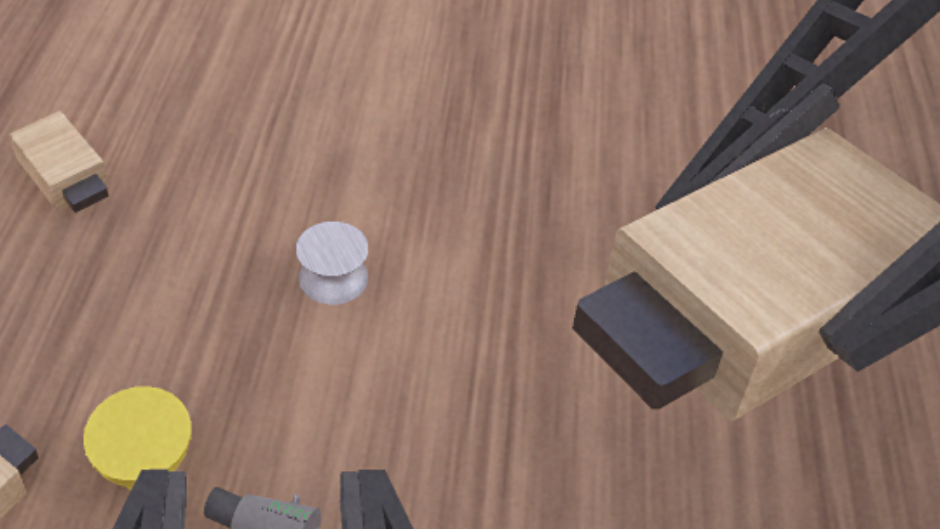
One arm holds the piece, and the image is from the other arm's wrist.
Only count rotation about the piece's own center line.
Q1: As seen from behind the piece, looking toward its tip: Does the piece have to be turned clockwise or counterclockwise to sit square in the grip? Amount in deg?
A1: 12° clockwise
